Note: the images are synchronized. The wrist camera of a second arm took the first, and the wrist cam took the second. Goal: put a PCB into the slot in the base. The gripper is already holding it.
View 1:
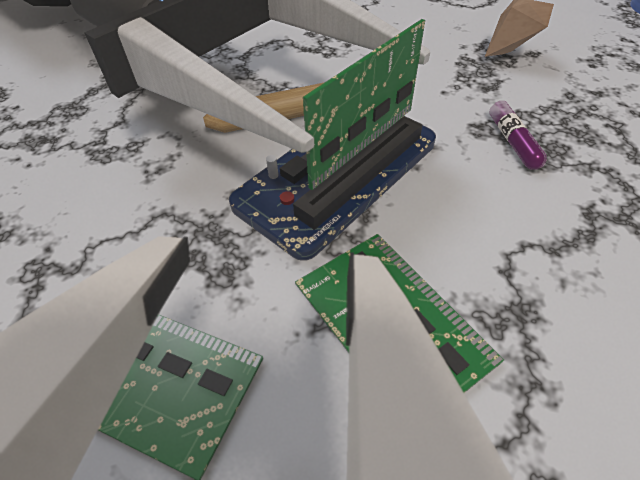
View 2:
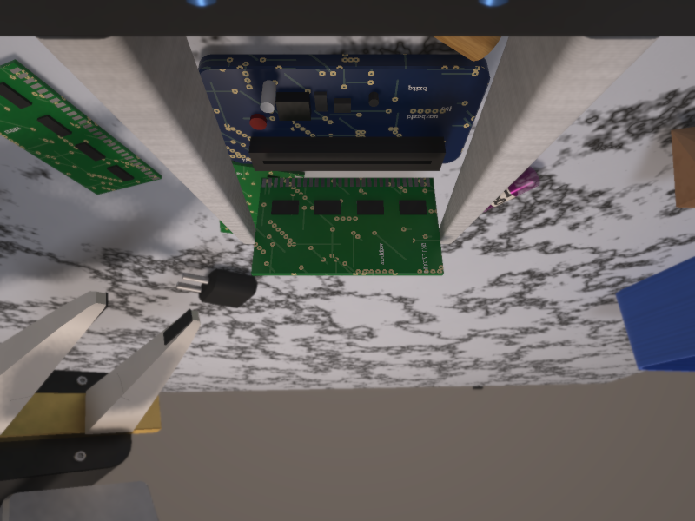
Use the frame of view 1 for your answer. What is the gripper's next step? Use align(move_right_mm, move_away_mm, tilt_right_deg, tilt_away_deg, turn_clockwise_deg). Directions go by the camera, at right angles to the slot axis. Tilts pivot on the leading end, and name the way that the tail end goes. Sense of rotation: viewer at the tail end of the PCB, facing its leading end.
align(-0.1, 0.0, 0, 0, 0)
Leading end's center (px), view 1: (363,146)
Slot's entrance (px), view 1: (362,160)
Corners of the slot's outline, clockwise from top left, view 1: (309,201), (404,123), (408,125), (314,204)
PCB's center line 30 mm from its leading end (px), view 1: (368,72)
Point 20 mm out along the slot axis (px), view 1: (365,117)
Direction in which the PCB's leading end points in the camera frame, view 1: [0.03, 0.62, 0.78]
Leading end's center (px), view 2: (347,178)
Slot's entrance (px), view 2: (347,162)
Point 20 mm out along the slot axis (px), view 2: (347,210)
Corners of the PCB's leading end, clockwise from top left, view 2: (264,177), (430,177), (429,180), (265,180)
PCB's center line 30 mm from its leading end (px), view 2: (347,257)
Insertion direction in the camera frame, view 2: [0.00, -0.91, 0.42]
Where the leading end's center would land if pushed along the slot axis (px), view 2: (347,162)
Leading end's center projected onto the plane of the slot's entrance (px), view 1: (363,160)
